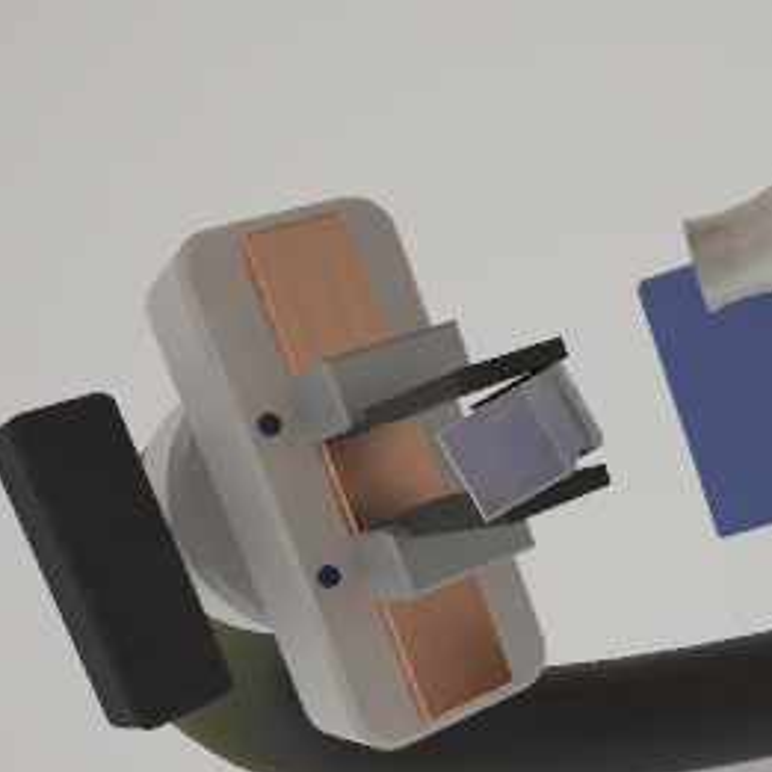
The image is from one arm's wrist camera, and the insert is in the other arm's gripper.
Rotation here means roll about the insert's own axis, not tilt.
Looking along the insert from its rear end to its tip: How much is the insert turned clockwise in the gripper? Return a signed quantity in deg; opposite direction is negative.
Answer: 11
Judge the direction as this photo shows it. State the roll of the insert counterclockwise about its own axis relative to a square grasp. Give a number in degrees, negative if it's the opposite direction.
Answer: 11
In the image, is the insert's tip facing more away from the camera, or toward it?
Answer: toward
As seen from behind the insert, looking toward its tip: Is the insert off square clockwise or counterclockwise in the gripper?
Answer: clockwise
